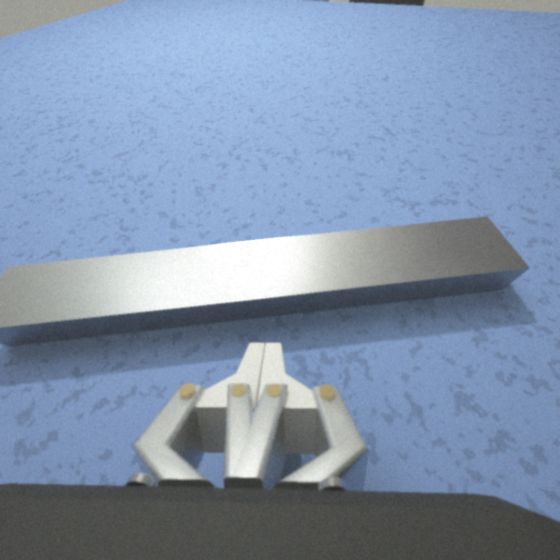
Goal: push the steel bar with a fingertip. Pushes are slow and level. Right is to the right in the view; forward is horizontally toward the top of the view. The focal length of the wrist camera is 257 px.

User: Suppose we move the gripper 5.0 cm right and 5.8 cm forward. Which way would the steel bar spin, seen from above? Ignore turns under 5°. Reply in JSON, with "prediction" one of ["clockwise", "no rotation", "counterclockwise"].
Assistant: {"prediction": "counterclockwise"}
